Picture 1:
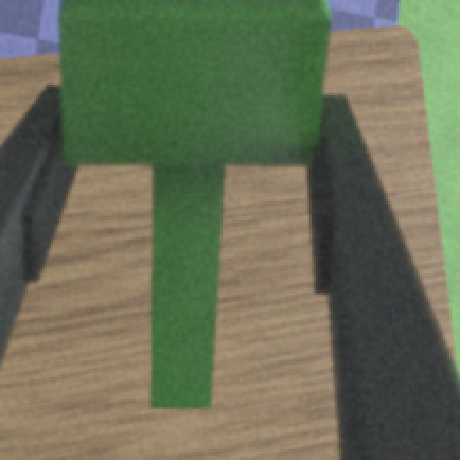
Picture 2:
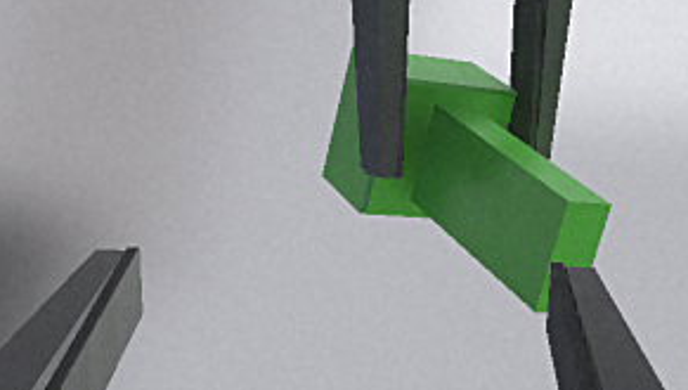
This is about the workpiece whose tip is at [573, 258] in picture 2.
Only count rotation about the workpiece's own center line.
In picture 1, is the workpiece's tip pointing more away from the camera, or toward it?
Away
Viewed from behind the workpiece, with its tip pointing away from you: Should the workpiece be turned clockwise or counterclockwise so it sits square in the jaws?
Clockwise
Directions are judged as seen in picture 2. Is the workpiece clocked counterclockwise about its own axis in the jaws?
No
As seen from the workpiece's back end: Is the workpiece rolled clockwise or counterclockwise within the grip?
Counterclockwise
